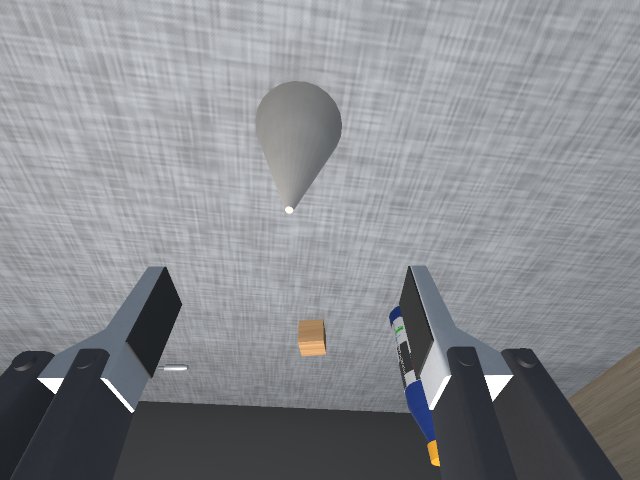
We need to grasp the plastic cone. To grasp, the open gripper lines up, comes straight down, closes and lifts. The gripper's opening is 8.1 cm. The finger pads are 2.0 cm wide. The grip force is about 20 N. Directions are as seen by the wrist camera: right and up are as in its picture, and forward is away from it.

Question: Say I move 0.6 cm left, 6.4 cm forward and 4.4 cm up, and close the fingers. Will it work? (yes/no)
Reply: yes

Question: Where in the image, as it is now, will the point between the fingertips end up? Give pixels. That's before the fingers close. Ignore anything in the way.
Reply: (288, 189)

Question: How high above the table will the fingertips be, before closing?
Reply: 9.2 cm

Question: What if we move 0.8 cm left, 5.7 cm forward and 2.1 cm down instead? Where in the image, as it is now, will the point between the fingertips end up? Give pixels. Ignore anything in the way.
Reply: (283, 309)

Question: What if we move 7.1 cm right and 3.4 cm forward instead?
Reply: (449, 275)

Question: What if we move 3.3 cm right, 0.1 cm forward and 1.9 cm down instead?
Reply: (380, 337)

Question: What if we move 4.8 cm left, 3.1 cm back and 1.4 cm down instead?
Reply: (93, 355)
